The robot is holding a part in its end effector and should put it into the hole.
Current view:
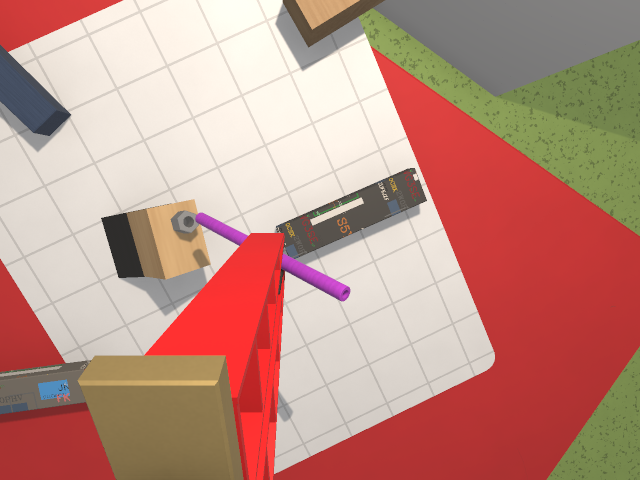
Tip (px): [200, 218]
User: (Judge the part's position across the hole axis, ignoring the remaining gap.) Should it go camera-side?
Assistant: No.
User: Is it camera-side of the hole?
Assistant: Yes.
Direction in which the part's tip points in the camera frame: [-0.73, -0.32, 0.61]
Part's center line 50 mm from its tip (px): [256, 247]
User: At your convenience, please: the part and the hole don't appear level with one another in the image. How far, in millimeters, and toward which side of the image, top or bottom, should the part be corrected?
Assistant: Toward the bottom, 1.3 mm
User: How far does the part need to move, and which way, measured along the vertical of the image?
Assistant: 1.3 mm toward the bottom
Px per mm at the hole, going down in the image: 1.6
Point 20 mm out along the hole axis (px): [203, 220]
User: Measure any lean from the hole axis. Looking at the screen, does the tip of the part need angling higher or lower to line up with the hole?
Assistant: Lower
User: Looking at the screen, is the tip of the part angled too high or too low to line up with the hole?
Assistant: Too high
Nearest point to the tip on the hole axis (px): [207, 219]
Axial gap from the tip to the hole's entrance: 25.1 mm
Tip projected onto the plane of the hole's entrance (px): [181, 220]
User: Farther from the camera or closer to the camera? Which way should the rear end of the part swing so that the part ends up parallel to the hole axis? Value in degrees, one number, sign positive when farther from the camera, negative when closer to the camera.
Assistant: -4
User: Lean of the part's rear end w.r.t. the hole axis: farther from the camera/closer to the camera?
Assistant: Farther
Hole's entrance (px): [188, 221]
